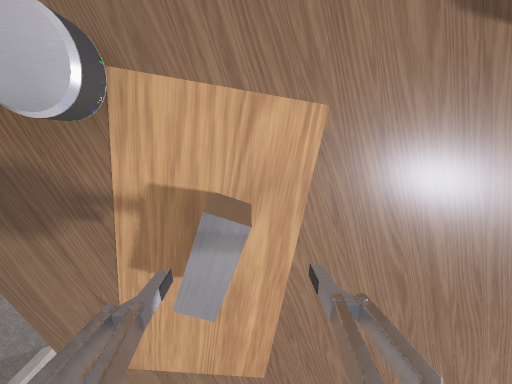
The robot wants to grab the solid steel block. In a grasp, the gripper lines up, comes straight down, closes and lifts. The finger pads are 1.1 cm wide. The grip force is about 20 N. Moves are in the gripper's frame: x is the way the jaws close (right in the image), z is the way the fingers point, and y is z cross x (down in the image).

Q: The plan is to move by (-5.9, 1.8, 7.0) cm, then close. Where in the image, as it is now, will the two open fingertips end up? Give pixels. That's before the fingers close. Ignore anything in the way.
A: (147, 246) and (238, 243)

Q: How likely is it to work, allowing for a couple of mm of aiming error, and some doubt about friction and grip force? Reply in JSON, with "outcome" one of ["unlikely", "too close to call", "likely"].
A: {"outcome": "too close to call"}
